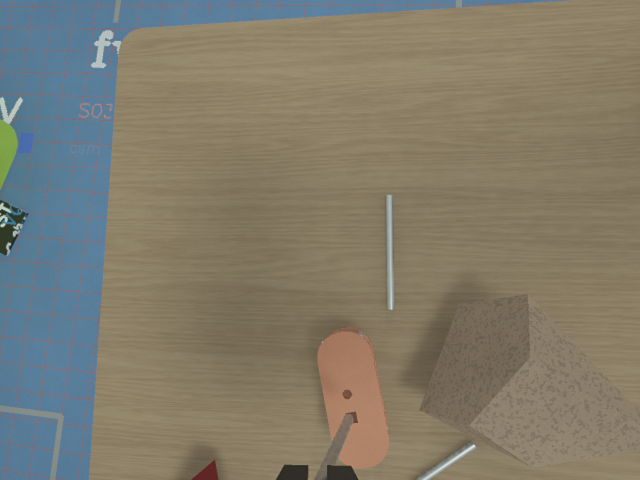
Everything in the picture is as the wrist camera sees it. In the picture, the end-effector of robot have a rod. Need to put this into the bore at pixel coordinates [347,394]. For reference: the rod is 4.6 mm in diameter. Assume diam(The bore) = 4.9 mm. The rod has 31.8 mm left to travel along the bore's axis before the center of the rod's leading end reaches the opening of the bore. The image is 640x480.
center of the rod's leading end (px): (348, 418)
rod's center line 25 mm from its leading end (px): (338, 440)
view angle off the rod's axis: 21.8°
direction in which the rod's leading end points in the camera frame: [0.22, 0.04, 0.97]
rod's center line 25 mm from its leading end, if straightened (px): (344, 436)
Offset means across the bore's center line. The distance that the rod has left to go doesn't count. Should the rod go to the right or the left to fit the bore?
It should go to the left.
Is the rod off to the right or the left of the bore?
It's off to the right.
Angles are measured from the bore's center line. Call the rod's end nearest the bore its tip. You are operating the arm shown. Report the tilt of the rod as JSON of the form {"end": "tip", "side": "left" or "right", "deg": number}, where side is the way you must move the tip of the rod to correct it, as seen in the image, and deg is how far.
{"end": "tip", "side": "left", "deg": 5.6}
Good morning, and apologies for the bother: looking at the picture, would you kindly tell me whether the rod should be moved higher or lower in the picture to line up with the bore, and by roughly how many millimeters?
Higher, by 3.7 mm
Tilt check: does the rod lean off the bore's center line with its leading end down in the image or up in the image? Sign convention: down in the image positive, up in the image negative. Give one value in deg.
-4.3
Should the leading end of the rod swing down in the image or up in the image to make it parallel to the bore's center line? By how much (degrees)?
4.3° down
